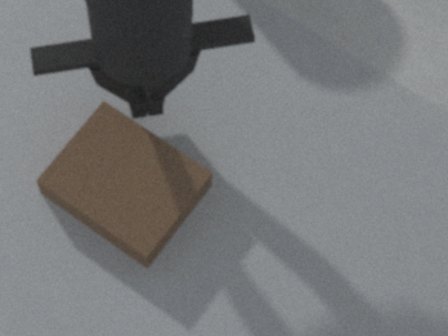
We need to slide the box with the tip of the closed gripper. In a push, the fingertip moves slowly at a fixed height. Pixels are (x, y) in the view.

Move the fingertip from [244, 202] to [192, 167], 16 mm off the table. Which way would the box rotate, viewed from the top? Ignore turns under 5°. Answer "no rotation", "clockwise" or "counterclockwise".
counterclockwise
